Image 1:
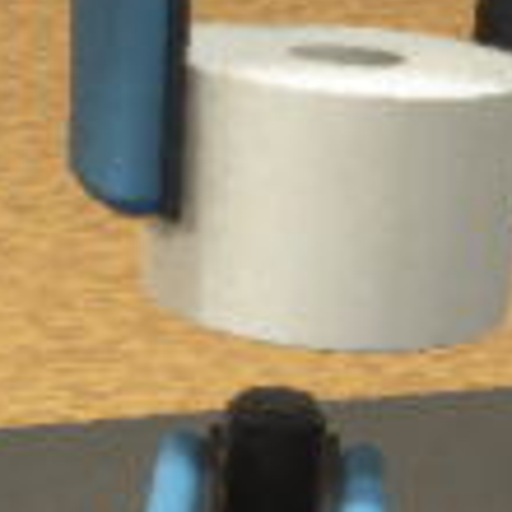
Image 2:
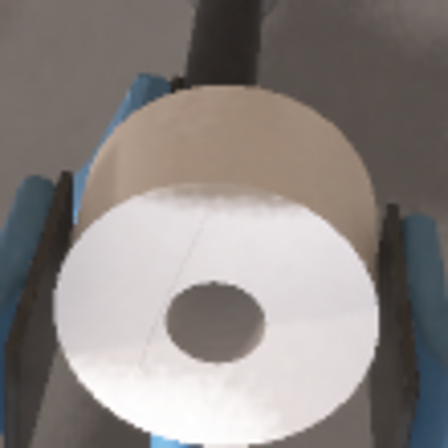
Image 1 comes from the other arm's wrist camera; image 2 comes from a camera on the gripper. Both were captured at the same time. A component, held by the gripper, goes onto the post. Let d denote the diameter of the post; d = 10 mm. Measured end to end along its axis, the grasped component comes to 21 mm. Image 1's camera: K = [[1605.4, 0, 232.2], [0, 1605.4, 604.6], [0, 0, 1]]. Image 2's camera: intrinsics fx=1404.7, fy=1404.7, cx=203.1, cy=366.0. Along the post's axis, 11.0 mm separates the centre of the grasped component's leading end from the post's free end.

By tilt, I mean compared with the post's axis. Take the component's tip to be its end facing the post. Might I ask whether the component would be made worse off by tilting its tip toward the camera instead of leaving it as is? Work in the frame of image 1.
No
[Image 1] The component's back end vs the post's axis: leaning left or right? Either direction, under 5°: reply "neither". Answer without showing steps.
neither
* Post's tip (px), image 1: (277, 397)
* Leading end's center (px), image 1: (324, 292)
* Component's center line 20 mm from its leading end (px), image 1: (346, 73)
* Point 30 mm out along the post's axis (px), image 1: (306, 79)
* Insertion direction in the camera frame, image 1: [-0.07, 0.89, 0.44]
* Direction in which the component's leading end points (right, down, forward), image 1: [-0.07, 0.88, 0.47]
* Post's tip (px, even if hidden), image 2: (211, 155)
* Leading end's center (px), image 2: (228, 217)
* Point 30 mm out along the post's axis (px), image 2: (194, 287)
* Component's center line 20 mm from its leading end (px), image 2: (216, 315)
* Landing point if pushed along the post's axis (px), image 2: (233, 172)
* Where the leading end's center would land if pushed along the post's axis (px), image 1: (313, 403)
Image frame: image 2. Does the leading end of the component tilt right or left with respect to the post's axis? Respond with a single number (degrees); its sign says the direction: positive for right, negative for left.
1
